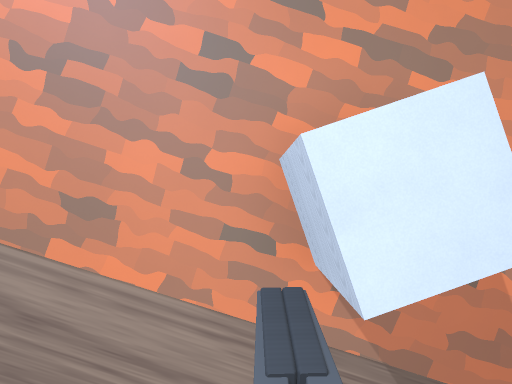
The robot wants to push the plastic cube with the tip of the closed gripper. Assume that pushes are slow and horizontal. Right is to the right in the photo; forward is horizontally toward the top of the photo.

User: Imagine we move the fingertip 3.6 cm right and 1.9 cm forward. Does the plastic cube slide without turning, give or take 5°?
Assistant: No.

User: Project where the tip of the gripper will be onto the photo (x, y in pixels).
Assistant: [385, 252]

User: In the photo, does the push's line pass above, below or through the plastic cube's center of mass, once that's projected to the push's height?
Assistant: Below it

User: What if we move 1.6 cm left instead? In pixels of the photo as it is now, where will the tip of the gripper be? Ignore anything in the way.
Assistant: [233, 309]

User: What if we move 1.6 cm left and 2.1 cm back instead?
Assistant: [234, 369]

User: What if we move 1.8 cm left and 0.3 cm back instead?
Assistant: [228, 317]

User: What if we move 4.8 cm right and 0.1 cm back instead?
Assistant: [417, 309]
